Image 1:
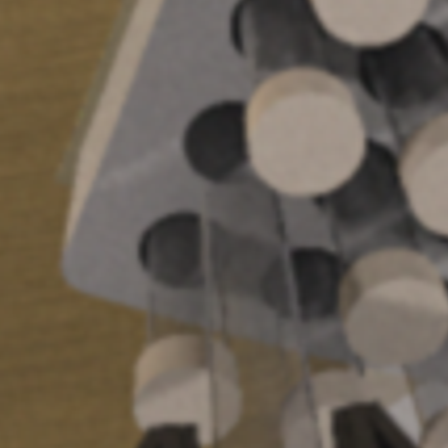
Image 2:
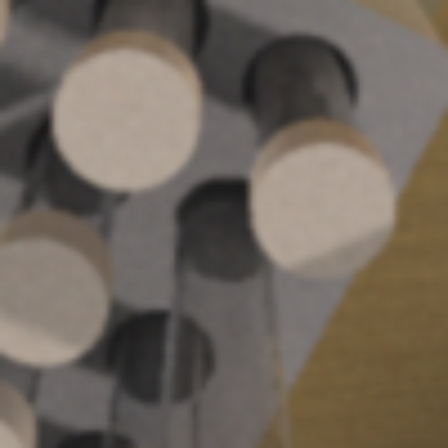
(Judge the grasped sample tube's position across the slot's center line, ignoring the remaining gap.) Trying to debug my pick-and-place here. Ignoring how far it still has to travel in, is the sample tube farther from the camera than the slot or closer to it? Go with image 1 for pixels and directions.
Farther
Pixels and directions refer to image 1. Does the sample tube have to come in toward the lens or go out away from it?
in
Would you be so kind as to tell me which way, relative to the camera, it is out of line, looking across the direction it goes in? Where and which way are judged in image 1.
Away from the camera
